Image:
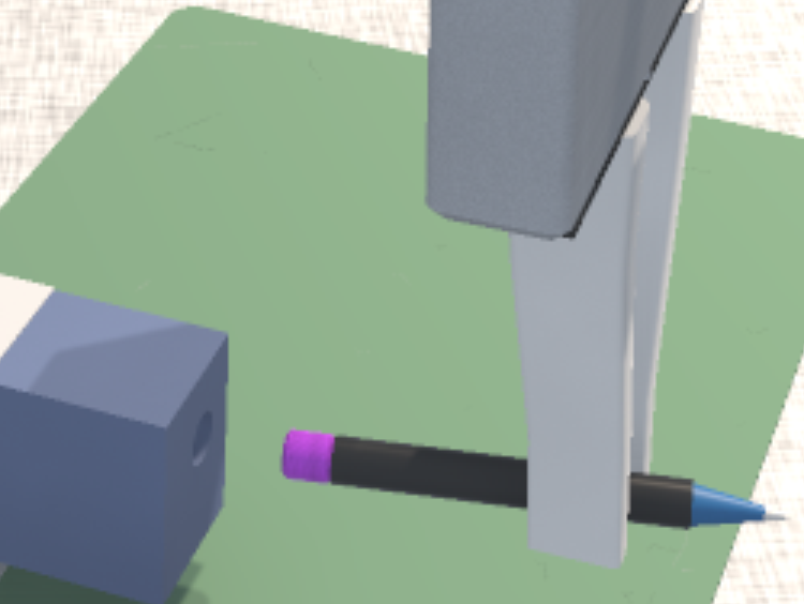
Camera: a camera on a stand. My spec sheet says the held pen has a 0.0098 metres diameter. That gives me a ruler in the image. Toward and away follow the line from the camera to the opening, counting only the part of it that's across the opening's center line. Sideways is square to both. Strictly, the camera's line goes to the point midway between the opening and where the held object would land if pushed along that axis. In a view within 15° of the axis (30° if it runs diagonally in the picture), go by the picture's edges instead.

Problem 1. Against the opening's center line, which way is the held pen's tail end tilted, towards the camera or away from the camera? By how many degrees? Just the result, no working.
away, 7 deg

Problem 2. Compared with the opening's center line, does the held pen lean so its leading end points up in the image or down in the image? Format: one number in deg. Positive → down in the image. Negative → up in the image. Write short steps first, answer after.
Leading end at [284, 453]
50 mm back along its center line: [524, 483]
If it were straight, that would be at [516, 512]
The difference has a component of 30.8 px up in the image
At about 5.15 px/mm, that's 30.8 / 5.15 = 6.0 mm
Its tail end leans asin(6.0 / 50) = 7° that way, so its leading end points down in the image
=> +7

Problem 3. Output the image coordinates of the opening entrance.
[202, 437]

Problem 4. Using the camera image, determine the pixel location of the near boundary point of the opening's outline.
[195, 435]

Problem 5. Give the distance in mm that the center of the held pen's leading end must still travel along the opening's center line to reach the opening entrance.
19.8 mm

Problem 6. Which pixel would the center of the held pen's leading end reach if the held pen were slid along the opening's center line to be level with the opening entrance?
[196, 430]

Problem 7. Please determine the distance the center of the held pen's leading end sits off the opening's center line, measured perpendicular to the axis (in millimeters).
5.8 mm
